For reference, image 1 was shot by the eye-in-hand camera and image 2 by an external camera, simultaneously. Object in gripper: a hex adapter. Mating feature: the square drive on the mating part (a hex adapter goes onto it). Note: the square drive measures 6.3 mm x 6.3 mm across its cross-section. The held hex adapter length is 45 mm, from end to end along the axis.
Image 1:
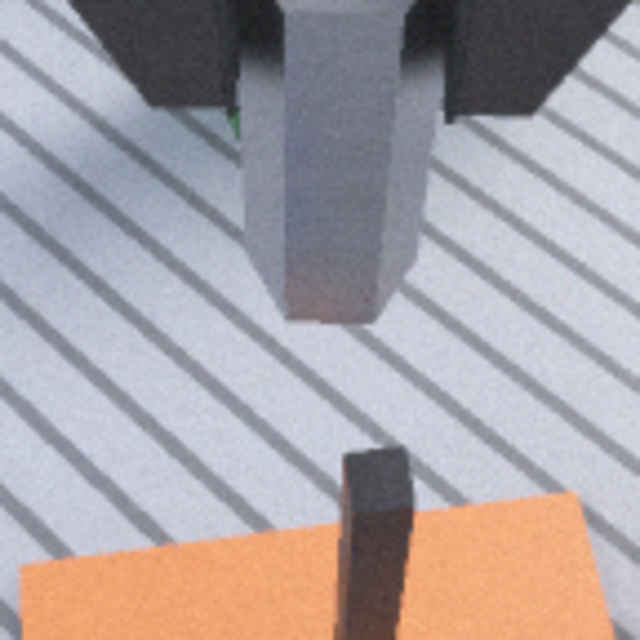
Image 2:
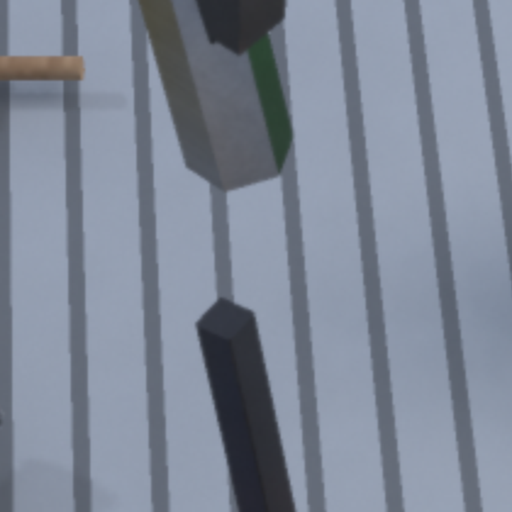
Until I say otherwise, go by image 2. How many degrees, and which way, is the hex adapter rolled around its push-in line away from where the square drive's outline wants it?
9.7° clockwise.

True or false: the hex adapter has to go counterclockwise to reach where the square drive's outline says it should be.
True.

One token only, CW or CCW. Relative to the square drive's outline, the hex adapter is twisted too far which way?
CW

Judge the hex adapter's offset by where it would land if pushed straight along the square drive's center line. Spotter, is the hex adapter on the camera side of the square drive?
No

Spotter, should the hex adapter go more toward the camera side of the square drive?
Yes

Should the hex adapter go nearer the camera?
Yes

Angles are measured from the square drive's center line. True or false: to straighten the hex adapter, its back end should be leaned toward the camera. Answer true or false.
false

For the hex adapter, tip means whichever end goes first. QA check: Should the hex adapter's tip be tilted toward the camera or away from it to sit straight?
The tip should be tilted 2.2° toward the camera.

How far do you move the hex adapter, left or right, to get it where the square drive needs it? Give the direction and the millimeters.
7.0 mm left

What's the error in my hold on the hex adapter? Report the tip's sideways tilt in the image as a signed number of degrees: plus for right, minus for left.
2.5°

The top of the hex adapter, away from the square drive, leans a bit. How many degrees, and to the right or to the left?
2.5° to the left

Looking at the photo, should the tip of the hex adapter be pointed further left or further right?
It should be pointed further left.
